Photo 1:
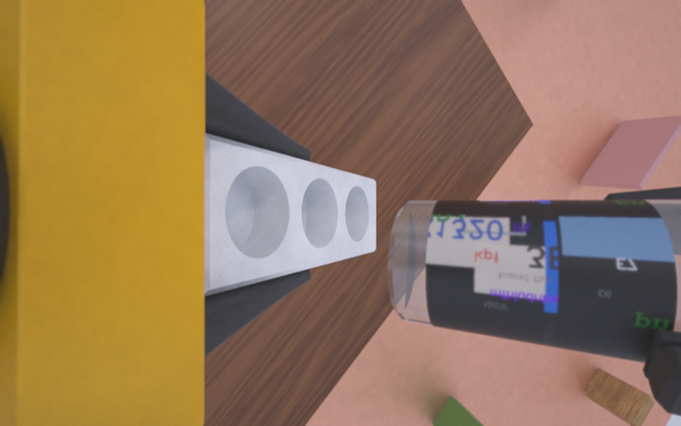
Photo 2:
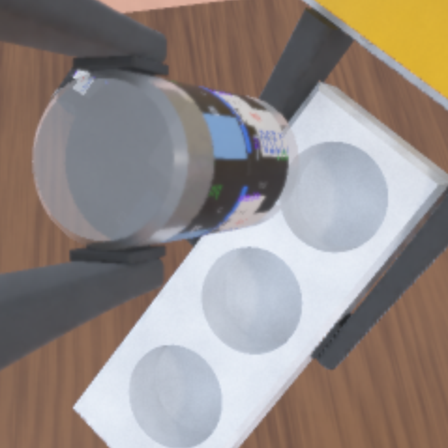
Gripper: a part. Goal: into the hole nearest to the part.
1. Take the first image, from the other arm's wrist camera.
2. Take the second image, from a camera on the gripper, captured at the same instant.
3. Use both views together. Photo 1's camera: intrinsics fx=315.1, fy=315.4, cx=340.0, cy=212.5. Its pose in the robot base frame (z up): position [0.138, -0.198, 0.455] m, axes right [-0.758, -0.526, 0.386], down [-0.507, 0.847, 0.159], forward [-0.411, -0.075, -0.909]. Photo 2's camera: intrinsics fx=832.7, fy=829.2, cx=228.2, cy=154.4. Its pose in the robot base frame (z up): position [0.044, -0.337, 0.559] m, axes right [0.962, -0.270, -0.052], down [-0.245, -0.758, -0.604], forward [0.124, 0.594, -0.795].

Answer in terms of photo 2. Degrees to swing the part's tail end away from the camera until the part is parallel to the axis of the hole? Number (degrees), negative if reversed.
-2

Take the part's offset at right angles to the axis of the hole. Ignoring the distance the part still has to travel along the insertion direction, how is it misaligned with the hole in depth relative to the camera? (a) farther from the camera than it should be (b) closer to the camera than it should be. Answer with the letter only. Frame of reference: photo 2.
a

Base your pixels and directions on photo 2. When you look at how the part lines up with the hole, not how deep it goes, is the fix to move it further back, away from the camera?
No
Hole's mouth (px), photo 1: (261,212)
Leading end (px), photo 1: (404,259)
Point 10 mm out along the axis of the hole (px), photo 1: (280,212)
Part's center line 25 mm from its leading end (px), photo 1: (493,266)
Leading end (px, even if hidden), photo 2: (238,162)
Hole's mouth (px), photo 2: (332,196)
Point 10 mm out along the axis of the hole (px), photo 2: (324,197)
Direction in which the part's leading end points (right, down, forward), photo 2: [0.40, 0.01, 0.91]
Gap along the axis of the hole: 60 mm
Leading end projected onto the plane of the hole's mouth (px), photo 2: (303,163)
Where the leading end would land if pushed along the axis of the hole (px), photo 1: (257,249)
